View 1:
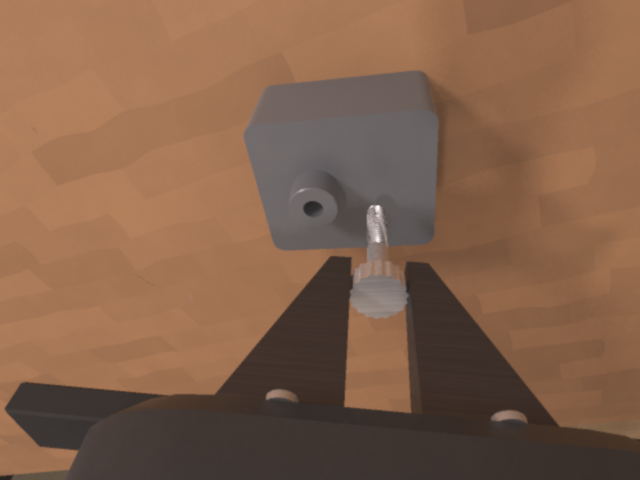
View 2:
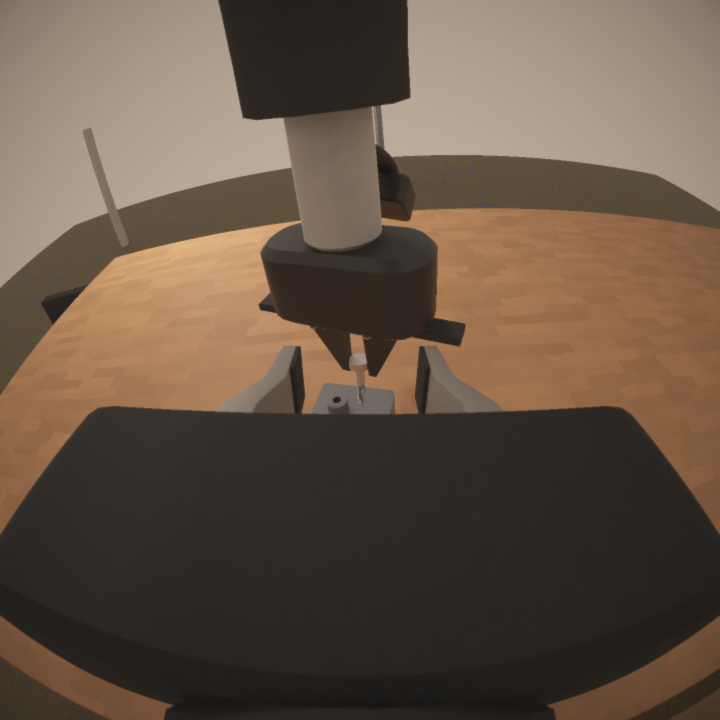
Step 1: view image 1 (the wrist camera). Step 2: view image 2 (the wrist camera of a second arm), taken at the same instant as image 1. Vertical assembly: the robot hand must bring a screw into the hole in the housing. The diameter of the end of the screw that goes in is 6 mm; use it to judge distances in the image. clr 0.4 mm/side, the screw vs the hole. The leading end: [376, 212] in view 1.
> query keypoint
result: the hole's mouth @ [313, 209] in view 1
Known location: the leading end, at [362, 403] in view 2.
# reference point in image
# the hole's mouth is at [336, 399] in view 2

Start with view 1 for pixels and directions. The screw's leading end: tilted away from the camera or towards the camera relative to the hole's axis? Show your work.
Leading end at [376, 212]
30 mm back along its center line: [377, 271]
If it were straight, that would be at [377, 281]
The difference has a component of 9.9 px towards the camera
At about 2.61 px/mm, that's 9.9 / 2.61 = 3.8 mm
Its rear end leans asin(3.8 / 30) = 7° that way, so its leading end points away from the camera
Answer: away
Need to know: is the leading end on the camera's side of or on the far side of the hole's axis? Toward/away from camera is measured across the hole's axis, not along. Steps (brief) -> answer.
View 1: leading end at [376, 212], hole at [313, 209]
View 2: leading end at [362, 403], hole at [336, 399]
Let g be the gap along the axis, d the offset away from view 1's camera, and s the offset to the right in view 1
s ≈ 20.3 mm
In view 1 it looks -2.3 mm out along the axis: 0.62 g + 0.78 d - 0.09 s = -2.3
In view 2 it looks -6.5 mm out along the axis: 0.68 g - 0.6 d - 0.42 s = -6.5
Solving: g = 1.4 mm, d = -1.7 mm
Answer: camera's side
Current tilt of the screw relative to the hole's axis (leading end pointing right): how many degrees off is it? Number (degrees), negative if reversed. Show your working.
Leading end at [376, 212]
30 mm back along its center line: [377, 271]
If it were straight, that would be at [377, 281]
The difference has a component of 0.7 px left
At about 3.79 px/mm, that's 0.7 / 3.79 = 0.2 mm
Its rear end leans asin(0.2 / 30) = 0° that way
Answer: 0
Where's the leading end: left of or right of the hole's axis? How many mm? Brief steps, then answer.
Leading end at [376, 212], hole at [313, 209]
Gap along the axis ≈ 1.5 mm
Pushed straight in, it lands at [376, 209]
Its miss has a component of 62.9 px right
Scale that way ≈ 3.09 px/mm
Offset = 62.9 / 3.09 = 20.4 mm
Answer: 20.4 mm right
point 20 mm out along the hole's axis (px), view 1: [306, 251]
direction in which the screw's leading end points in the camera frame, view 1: [0.09, -0.57, 0.82]
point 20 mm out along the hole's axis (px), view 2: [332, 381]
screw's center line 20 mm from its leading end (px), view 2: [360, 382]
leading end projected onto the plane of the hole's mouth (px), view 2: [362, 404]
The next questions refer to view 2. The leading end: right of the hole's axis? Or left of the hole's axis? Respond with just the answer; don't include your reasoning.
right
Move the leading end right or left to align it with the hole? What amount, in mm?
18.2 mm left
